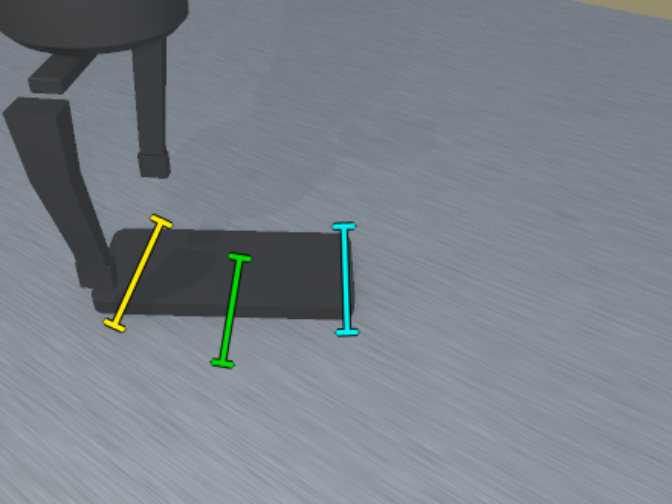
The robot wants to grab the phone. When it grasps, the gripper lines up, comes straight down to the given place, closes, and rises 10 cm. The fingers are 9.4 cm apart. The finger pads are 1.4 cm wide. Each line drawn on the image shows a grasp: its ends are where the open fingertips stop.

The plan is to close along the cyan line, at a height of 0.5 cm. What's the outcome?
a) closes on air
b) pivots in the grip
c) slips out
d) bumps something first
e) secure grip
e
